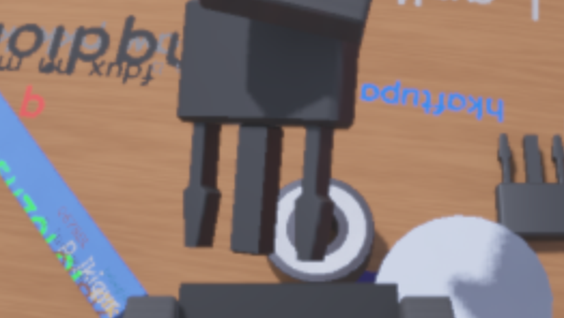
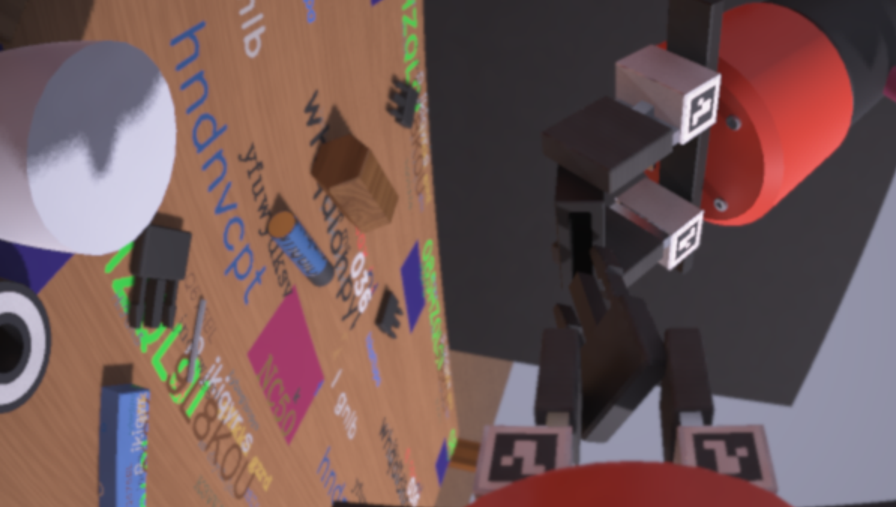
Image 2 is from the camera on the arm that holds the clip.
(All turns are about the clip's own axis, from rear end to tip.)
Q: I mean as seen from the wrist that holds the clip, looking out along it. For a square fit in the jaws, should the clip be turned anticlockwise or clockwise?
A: anticlockwise

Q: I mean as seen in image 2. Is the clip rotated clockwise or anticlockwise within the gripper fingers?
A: clockwise

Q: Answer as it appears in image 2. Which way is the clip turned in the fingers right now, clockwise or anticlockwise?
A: clockwise

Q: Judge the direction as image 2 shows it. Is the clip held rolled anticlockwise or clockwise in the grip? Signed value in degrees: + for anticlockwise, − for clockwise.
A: -30.5
